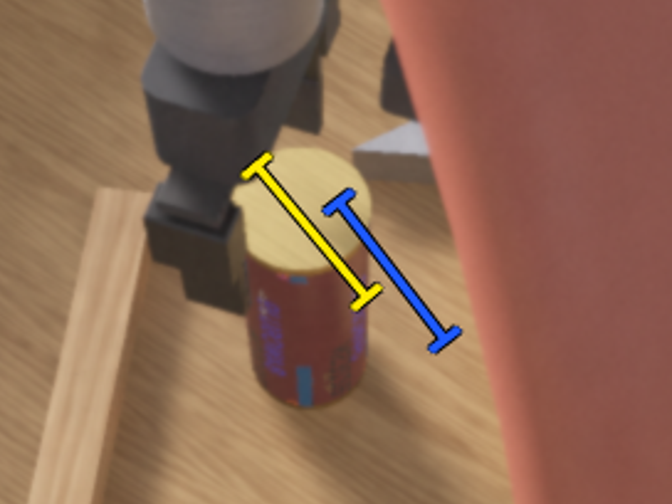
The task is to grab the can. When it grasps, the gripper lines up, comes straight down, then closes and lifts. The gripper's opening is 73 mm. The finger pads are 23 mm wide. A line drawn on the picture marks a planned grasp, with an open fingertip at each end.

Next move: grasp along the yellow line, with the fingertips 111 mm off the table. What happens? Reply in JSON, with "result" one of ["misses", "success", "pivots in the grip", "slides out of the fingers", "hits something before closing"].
{"result": "success"}
